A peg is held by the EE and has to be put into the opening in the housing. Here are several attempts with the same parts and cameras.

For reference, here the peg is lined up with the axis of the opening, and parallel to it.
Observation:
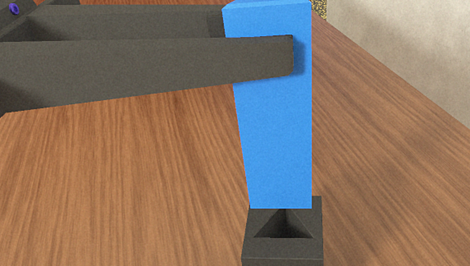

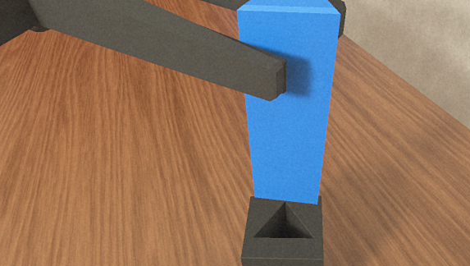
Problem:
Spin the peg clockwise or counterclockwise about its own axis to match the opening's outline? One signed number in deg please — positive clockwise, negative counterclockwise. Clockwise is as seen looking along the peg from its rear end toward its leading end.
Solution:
-5
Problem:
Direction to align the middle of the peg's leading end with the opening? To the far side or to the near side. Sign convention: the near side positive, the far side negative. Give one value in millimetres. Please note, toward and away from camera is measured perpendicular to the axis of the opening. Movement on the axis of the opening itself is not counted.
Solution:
-1
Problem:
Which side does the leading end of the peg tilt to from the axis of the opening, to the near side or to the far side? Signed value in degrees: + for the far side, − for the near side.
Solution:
+12
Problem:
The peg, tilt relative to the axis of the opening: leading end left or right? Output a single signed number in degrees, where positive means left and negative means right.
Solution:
+2

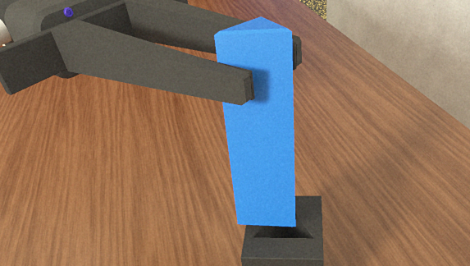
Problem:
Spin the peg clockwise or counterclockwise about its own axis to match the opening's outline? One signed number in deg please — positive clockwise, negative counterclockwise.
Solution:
-2
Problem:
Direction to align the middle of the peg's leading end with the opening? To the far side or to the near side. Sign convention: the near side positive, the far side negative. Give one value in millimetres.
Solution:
+1
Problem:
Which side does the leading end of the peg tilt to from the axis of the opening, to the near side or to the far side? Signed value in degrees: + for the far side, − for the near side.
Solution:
-7
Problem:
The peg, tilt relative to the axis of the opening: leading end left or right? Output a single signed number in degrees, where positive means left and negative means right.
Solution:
+2

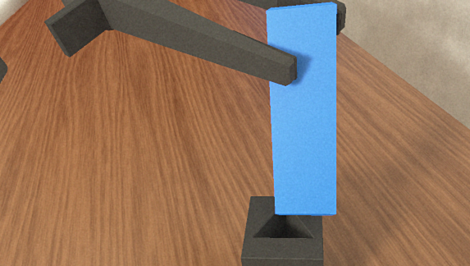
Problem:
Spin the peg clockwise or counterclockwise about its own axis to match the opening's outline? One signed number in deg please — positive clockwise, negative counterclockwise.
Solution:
-3
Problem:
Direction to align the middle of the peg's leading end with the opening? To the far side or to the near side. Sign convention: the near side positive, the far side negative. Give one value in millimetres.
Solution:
0
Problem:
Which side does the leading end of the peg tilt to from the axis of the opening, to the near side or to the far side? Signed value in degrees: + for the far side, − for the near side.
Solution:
-25
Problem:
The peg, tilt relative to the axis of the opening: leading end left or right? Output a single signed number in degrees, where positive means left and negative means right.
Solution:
+1

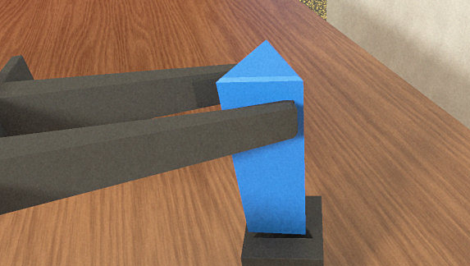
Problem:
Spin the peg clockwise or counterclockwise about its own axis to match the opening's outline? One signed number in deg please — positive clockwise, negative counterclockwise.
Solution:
-2
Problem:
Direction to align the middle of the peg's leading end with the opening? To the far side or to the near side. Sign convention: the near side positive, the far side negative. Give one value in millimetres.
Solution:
+1
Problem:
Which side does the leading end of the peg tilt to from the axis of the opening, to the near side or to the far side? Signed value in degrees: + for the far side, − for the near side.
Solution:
+9
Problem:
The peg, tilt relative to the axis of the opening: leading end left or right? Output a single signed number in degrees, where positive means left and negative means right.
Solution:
-1

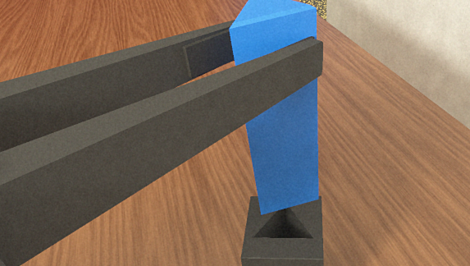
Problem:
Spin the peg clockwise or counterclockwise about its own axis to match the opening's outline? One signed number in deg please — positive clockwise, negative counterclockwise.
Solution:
+19
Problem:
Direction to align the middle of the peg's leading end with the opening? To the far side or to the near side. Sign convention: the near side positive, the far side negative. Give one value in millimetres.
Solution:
+3
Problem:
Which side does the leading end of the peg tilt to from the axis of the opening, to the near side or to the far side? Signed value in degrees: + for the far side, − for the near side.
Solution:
+5
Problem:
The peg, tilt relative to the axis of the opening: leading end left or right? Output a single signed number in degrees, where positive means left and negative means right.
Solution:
-2

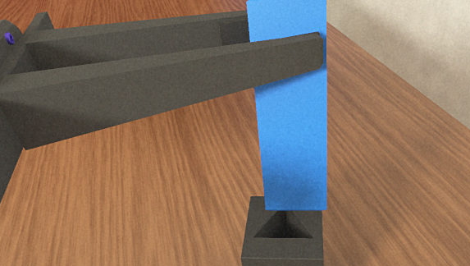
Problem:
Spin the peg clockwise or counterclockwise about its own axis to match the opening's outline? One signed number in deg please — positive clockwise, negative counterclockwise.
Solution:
-1
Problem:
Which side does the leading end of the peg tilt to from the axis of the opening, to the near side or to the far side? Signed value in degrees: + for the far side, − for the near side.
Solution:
-12
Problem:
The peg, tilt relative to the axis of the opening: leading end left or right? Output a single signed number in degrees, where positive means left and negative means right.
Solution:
0
